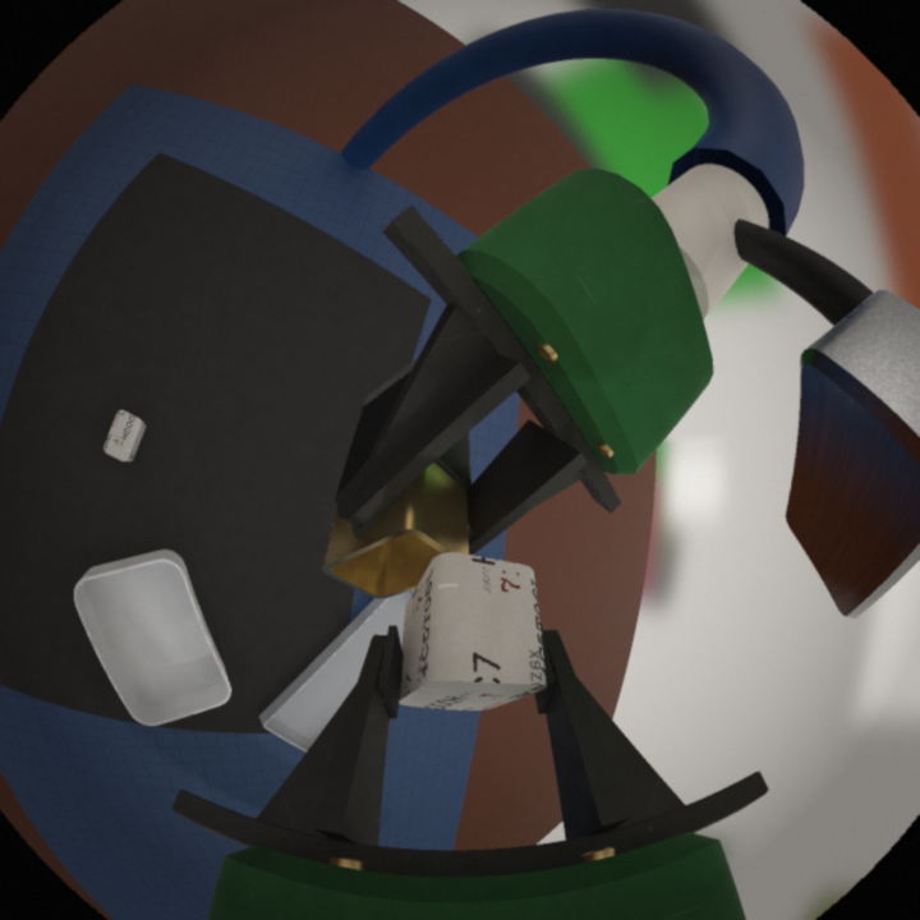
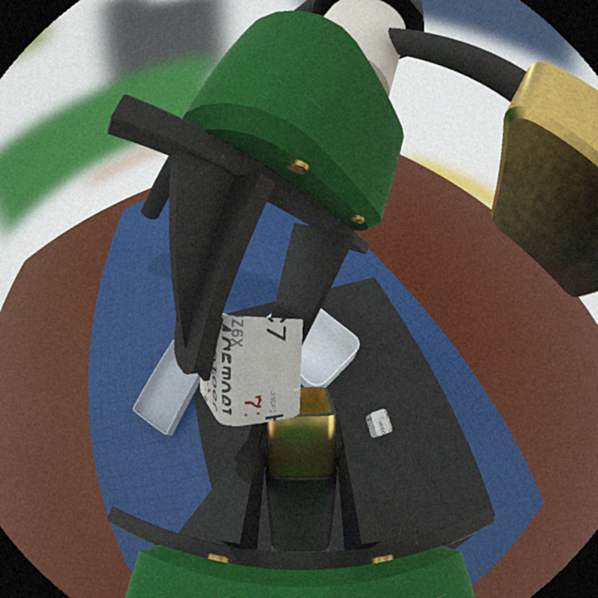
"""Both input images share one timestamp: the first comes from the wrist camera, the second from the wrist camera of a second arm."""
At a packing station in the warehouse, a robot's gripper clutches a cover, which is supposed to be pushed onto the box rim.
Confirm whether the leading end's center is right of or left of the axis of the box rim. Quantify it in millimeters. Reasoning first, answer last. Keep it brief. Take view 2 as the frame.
Leading end at (243, 401), box rim at (301, 399)
Gap along the axis ≈ 0.8 mm
Pushed straight on, it lands at (243, 403)
Its miss has a component of 57.8 px left
Scale that way ≈ 2.7 px/mm
Offset = 57.8 / 2.7 = 21.4 mm
=> 21.4 mm left
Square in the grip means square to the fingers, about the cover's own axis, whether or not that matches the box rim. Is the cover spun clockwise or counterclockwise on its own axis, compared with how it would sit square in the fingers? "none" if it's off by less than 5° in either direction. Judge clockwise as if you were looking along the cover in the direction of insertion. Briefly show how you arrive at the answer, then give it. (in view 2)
Across its leading end, its midline runs from (207, 404) to (276, 397)
Square in the fingers, that would run from (212, 409) to (269, 394)
So it's rolled about 21° clockwise
=> clockwise
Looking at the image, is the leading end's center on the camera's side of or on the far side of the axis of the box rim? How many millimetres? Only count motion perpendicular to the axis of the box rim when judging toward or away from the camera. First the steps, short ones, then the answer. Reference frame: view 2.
View 2: leading end at (243, 401), box rim at (301, 399)
View 1: leading end at (463, 593), box rim at (392, 570)
Let g be the gap along the axis, d the offset away from view 2's camera, and s the offset to the right in view 2
s ≈ -21.4 mm
In view 2 it looks -1.7 mm out along the axis: 0.95 g + 0.31 d + 0.04 s = -1.7
In view 1 it looks 20.5 mm across the axis (right is positive): -0.56 d - 0.83 s = 20.5
Solving: g = 0.7 mm, d = -4.9 mm
=> 4.9 mm to the camera's side
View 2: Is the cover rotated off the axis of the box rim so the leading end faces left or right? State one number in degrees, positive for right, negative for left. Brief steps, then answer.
Leading end at (243, 401)
30 mm back along its center line: (245, 318)
If it were straight, that would be at (242, 318)
The difference has a component of 2.7 px right
At about 2.82 px/mm, that's 2.7 / 2.82 = 1.0 mm
Its rear end leans asin(1.0 / 30) = 2° that way, so its leading end points left
=> -2
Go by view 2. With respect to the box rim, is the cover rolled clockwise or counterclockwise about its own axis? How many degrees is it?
33° counterclockwise
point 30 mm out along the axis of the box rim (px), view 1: (382, 685)
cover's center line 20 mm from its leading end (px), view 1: (463, 660)
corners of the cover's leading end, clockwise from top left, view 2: (198, 388), (257, 385), (305, 415), (221, 428)
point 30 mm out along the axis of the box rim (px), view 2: (301, 321)
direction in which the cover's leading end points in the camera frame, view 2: [-0.03, 0.99, -0.09]
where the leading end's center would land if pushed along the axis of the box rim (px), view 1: (463, 590)
